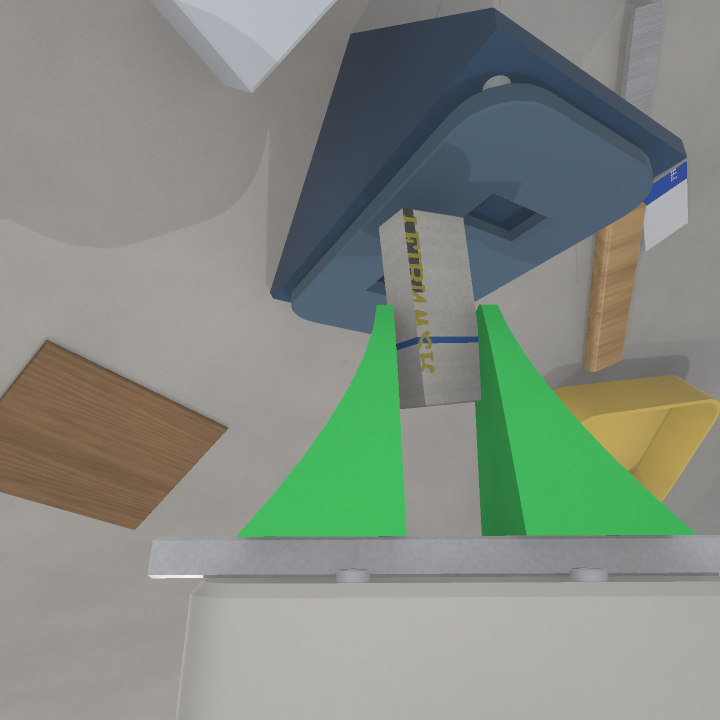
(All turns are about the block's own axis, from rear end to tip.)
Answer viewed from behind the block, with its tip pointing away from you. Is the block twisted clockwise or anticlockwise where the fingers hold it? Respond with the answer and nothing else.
Clockwise
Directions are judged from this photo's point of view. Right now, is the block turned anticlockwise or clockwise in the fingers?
Clockwise
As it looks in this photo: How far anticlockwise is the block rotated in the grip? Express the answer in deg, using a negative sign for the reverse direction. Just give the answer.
-28
